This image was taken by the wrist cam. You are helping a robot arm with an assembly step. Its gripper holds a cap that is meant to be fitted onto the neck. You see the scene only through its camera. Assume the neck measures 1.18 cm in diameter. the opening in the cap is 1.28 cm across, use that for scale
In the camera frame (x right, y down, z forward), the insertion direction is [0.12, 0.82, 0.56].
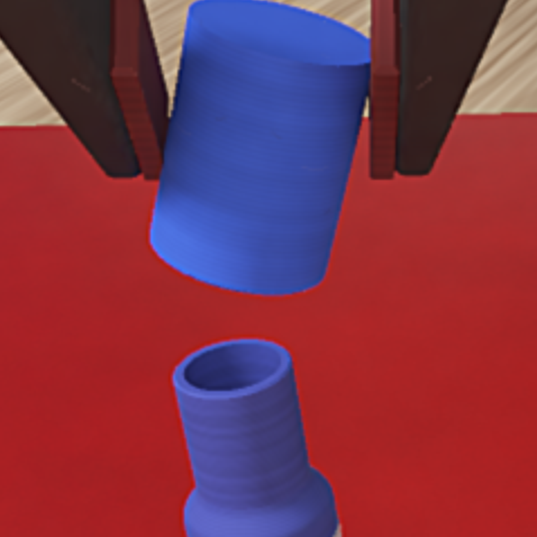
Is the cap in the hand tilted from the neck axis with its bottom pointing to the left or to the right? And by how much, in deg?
20° left

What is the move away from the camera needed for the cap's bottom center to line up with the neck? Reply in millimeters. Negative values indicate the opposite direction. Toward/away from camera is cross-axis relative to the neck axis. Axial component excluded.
10.4

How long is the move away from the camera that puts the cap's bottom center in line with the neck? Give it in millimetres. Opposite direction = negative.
10.4

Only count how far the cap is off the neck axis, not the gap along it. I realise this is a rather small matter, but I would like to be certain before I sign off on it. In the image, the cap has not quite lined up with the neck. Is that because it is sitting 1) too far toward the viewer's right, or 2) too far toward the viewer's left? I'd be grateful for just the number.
1

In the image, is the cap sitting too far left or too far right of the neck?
Right

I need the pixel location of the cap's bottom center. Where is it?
(238, 255)

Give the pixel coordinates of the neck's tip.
(232, 366)

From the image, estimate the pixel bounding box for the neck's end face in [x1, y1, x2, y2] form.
[173, 338, 291, 396]

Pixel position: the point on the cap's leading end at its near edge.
(245, 294)

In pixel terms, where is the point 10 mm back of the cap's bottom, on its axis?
(260, 146)

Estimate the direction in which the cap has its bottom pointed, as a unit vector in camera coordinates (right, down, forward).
[-0.23, 0.82, 0.53]

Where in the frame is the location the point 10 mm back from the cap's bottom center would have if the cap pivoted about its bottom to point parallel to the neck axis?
(218, 144)
